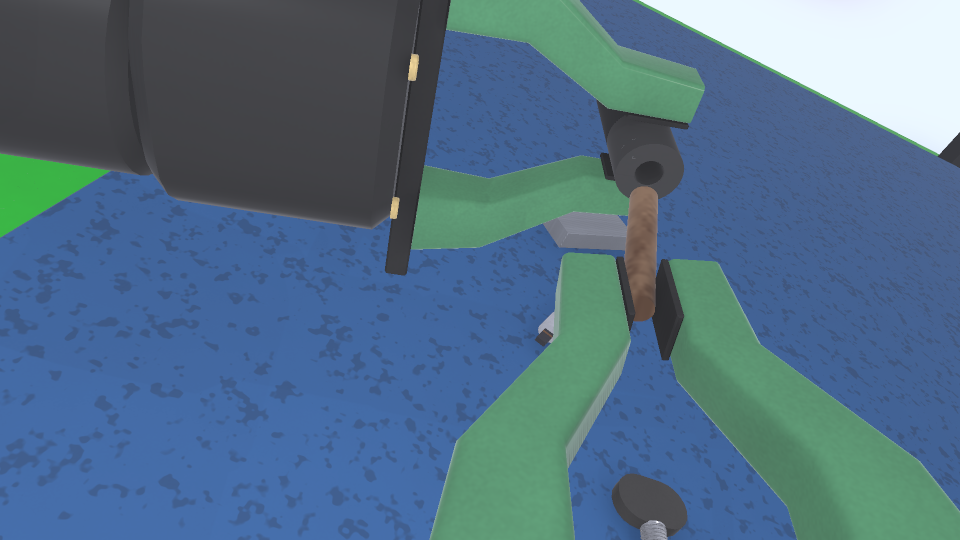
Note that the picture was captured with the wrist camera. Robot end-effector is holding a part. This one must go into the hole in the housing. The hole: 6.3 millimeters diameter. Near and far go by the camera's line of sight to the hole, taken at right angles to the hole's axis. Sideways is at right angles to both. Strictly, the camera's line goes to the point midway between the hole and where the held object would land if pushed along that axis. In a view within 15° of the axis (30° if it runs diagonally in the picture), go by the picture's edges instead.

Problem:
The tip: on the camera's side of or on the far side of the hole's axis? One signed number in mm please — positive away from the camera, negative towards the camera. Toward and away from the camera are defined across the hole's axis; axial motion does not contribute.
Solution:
-1.7
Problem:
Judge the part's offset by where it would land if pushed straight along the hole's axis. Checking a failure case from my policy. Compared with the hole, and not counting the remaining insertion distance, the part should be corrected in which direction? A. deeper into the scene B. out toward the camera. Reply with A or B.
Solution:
A
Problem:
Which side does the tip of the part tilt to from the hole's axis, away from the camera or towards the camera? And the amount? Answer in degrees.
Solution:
away, 7°
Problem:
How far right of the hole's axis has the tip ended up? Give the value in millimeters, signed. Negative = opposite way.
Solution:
-2.6
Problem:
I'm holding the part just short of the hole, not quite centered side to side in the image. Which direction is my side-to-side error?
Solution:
Leftward.
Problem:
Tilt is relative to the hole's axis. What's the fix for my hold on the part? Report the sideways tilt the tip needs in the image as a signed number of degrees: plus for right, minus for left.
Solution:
-9°
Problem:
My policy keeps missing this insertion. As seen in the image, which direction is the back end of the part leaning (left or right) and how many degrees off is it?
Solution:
Left, 9 degrees
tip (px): [643, 198]
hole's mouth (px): [649, 173]
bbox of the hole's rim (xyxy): [635, 161, 663, 185]
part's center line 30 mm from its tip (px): [638, 286]
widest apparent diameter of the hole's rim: 29 px
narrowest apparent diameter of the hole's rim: 23 px
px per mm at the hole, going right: 4.6
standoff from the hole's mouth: 10.5 mm
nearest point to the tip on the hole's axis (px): [657, 200]
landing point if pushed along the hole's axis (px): [636, 171]
